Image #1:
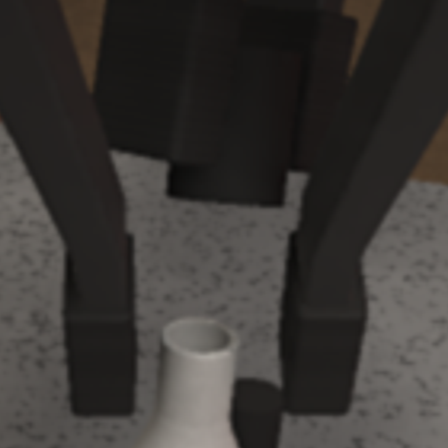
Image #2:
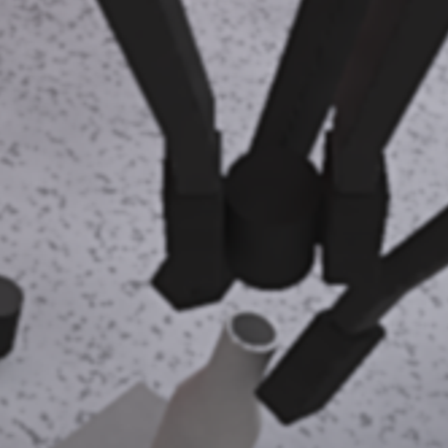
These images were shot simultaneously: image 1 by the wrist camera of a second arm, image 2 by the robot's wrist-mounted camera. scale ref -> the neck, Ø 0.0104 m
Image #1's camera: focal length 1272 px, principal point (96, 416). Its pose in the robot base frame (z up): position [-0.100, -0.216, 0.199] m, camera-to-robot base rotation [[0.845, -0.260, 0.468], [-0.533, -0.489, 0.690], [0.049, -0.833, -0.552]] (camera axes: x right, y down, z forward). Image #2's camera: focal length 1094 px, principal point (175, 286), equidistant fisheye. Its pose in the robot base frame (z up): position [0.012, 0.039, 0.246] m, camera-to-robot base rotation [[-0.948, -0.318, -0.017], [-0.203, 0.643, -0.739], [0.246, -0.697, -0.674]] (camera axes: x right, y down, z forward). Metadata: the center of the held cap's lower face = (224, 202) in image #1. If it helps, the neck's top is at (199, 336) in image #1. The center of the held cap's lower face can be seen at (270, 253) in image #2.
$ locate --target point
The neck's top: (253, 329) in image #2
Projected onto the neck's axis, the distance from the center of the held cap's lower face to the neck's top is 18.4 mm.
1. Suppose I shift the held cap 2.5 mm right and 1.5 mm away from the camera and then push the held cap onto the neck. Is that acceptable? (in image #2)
No. Tilt the held cap's back end 11° right and 19° away from the camera, pivoting on its lower end. Then make that move, and push it straight on.
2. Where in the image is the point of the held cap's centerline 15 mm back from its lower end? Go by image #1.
(237, 81)
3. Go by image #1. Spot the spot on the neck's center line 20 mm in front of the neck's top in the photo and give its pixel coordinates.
(214, 198)
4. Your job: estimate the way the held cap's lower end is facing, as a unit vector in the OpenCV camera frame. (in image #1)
[-0.08, 0.97, 0.21]
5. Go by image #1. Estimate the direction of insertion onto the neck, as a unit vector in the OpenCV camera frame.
[-0.05, 0.83, 0.55]
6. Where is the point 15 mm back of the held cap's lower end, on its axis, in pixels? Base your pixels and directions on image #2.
(272, 199)
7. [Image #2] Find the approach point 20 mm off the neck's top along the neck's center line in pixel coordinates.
(289, 247)
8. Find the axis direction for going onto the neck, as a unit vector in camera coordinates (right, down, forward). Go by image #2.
[-0.25, 0.70, 0.67]
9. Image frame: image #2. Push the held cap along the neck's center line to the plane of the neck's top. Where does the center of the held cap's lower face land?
(238, 329)
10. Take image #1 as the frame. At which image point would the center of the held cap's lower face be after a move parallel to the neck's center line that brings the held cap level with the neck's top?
(210, 328)
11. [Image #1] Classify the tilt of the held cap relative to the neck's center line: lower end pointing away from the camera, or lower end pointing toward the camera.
Toward
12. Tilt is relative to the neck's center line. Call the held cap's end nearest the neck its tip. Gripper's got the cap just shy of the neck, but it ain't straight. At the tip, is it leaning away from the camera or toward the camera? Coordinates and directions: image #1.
Toward
